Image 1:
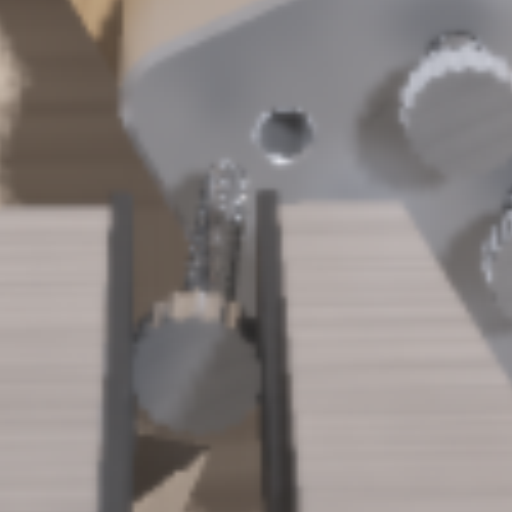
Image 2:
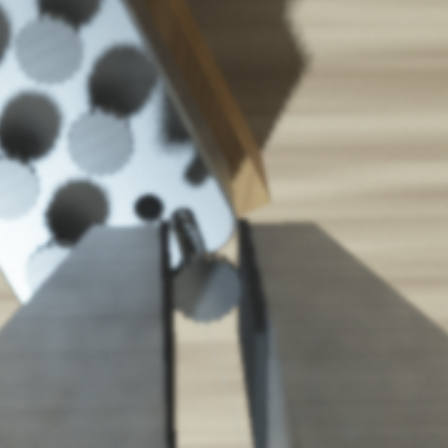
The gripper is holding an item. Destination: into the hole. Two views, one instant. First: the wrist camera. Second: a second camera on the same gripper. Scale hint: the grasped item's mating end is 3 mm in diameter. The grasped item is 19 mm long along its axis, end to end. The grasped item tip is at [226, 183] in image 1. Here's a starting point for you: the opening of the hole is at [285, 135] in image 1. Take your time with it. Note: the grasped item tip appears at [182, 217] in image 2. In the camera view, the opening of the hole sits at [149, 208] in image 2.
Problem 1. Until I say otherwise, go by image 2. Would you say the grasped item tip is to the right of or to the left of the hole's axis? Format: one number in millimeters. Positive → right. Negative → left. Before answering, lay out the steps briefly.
Tip at [182, 217], hole at [149, 208]
Gap along the axis ≈ 4.3 mm
Pushed straight in, it lands at [181, 203]
Its miss has a component of 32.5 px right
Scale that way ≈ 8.93 px/mm
Offset = 32.5 / 8.93 = 3.6 mm
=> +3.6
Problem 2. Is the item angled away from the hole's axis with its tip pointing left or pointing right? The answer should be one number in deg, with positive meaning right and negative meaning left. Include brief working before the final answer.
Tip at [182, 217]
10 mm back along its center line: [194, 255]
If it were straight, that would be at [184, 254]
The difference has a component of 10.1 px right
At about 9.66 px/mm, that's 10.1 / 9.66 = 1.0 mm
Its rear end leans asin(1.0 / 10) = 6° that way, so its tip points left
=> -6
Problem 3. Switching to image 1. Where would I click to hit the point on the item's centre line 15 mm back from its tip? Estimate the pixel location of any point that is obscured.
[202, 332]
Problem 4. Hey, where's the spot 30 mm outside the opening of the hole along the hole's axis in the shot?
[308, 451]
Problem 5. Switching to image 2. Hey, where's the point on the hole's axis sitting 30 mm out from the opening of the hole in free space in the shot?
[149, 328]
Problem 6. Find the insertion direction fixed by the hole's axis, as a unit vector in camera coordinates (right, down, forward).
[-0.04, -0.41, 0.91]
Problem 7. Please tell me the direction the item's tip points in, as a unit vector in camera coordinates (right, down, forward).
[-0.15, -0.42, 0.90]
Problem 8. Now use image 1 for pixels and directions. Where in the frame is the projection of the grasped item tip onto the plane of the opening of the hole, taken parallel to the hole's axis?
[225, 144]
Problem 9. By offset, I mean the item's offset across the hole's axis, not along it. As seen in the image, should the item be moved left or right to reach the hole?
Right
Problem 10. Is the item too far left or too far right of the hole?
left
